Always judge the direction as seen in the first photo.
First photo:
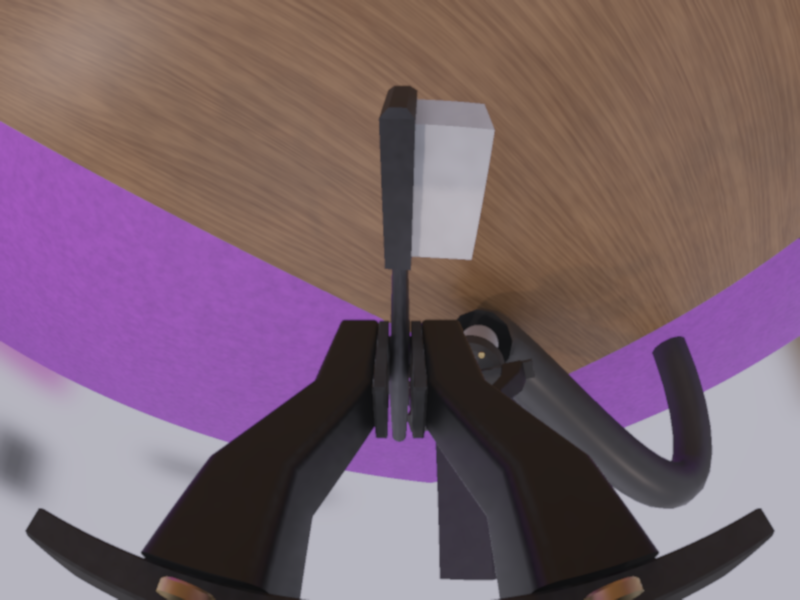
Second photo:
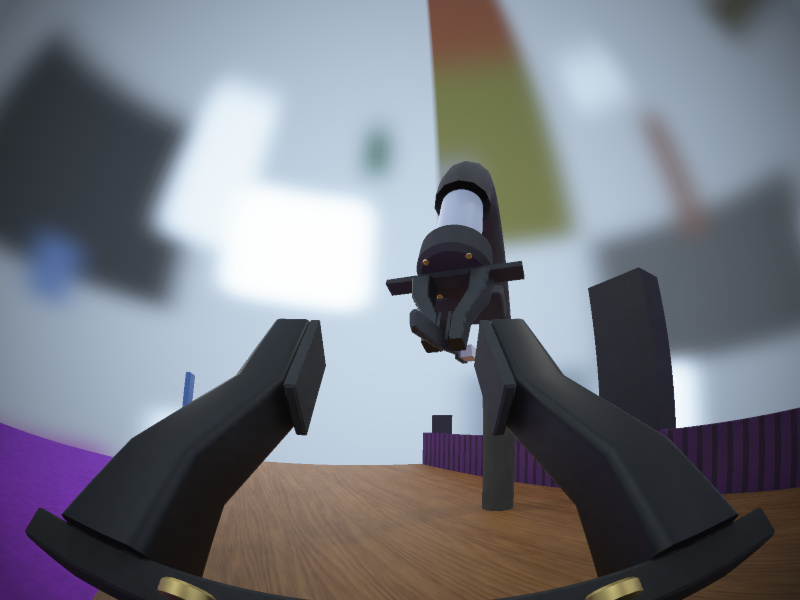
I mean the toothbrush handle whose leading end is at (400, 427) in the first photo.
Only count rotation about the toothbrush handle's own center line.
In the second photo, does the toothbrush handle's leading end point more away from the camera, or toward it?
Toward
